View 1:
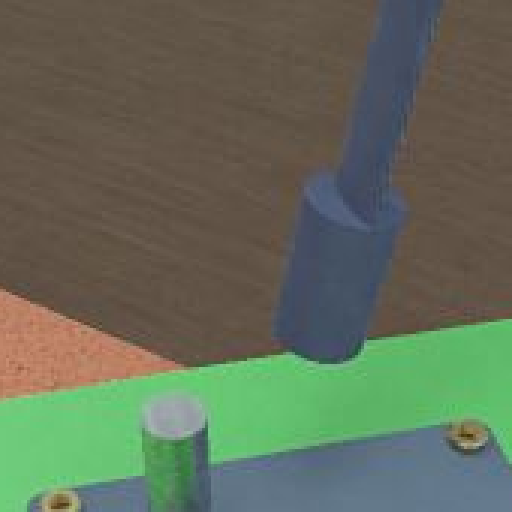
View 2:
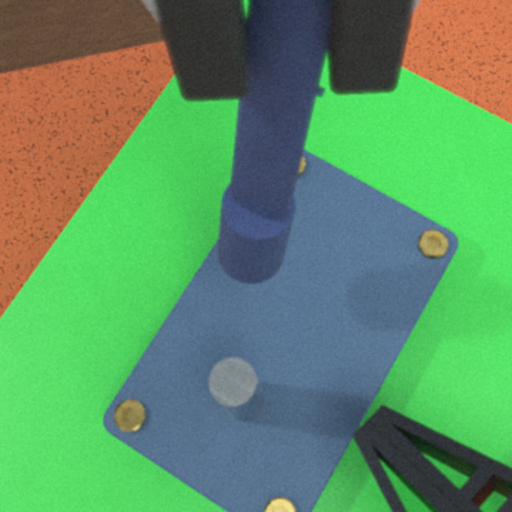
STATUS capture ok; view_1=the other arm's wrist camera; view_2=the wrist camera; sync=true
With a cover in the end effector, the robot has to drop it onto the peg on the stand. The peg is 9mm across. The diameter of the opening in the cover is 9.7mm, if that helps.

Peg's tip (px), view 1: (173, 415)
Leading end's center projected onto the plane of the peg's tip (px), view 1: (317, 343)
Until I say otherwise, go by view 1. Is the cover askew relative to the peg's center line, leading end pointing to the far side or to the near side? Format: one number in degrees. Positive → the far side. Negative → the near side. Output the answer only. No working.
-1
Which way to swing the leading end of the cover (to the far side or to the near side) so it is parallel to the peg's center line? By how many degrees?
1 degree to the far side
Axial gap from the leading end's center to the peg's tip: 1.3 mm
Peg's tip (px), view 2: (232, 381)
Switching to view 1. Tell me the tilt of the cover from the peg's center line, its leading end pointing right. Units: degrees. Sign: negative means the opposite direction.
-11
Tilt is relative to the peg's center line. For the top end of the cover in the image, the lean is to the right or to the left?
right
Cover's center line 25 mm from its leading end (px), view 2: (260, 196)
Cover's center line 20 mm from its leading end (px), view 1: (352, 209)
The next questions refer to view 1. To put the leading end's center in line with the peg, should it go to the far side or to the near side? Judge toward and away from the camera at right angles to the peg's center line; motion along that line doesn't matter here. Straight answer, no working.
Near side
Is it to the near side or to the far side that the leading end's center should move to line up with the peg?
Near side
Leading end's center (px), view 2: (250, 252)
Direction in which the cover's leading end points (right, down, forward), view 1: [-0.20, 0.66, 0.73]
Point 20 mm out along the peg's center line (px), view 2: (223, 367)
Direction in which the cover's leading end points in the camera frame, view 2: [-0.10, 0.49, 0.87]
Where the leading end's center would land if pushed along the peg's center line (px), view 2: (251, 254)
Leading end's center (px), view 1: (317, 335)
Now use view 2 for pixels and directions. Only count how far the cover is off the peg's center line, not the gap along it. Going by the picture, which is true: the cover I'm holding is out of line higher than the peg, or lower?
higher
